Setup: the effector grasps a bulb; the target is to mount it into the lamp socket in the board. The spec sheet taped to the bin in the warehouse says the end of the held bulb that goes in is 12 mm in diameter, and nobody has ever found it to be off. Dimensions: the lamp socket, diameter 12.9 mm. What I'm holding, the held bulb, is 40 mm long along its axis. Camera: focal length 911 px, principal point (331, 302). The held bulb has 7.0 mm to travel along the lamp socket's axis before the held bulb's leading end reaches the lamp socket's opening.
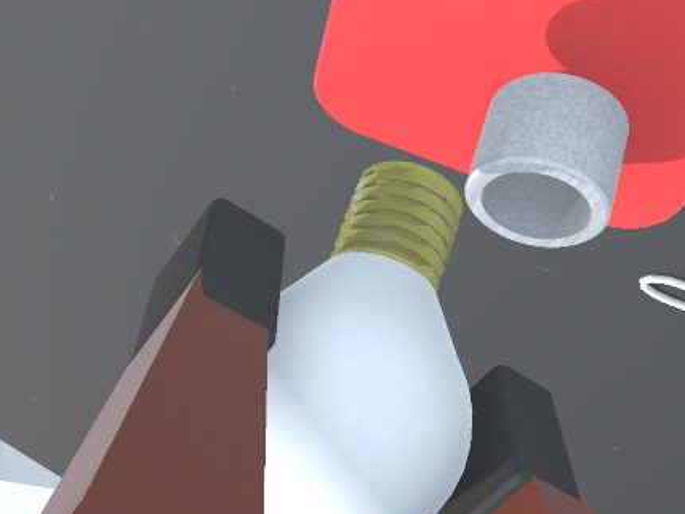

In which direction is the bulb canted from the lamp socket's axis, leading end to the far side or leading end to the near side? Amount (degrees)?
0°
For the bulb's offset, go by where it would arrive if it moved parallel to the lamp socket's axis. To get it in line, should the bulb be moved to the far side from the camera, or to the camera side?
To the far side from the camera, 6.2 mm.
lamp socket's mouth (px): (535, 207)
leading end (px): (411, 193)
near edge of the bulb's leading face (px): (417, 162)
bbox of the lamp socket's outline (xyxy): [481, 172, 591, 239]
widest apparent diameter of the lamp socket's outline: 112 px
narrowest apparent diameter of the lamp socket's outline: 64 px
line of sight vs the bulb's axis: 56°
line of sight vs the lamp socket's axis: 55°
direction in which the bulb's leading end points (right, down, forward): [0.31, -0.84, 0.44]
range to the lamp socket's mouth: 10.9 cm
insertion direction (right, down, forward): [0.31, -0.84, 0.44]
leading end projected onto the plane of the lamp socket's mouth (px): (428, 143)
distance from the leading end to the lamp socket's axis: 15.0 mm
